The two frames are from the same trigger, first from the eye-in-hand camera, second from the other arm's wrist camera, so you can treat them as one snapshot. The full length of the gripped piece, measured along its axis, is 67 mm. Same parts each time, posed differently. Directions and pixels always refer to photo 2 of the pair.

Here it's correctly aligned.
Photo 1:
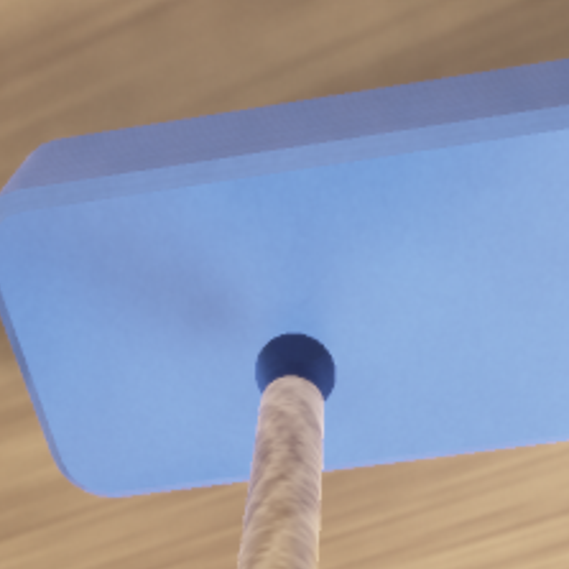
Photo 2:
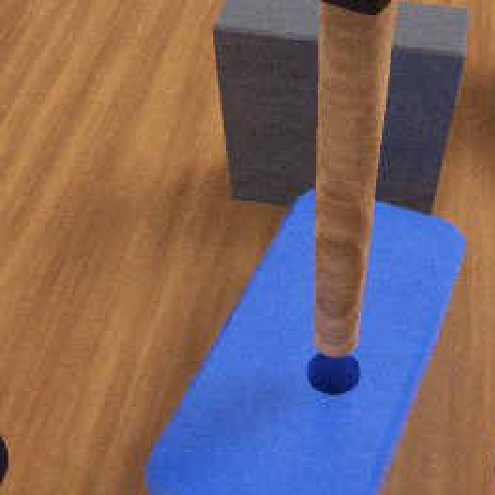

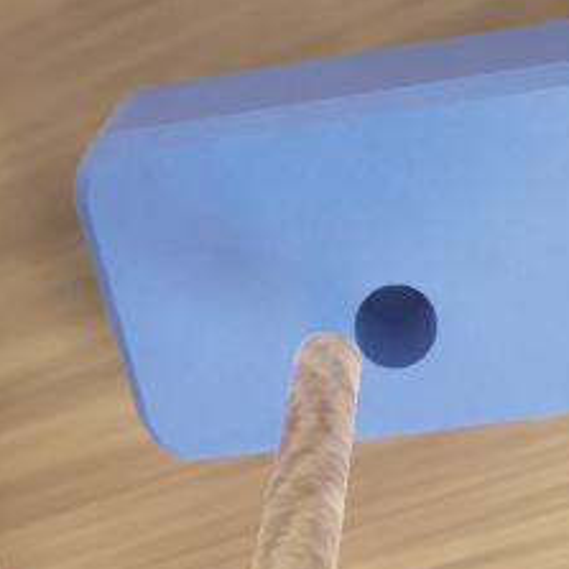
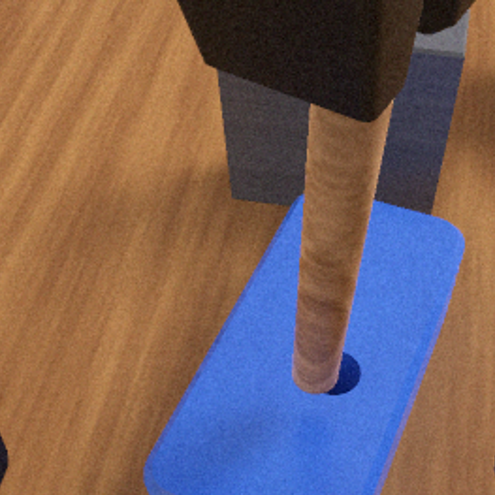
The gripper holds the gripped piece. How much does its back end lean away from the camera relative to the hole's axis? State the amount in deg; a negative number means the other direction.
-6
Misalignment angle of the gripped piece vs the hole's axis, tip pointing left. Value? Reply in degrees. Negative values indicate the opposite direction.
+3
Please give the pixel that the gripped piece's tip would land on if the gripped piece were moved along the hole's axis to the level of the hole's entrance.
(314, 405)
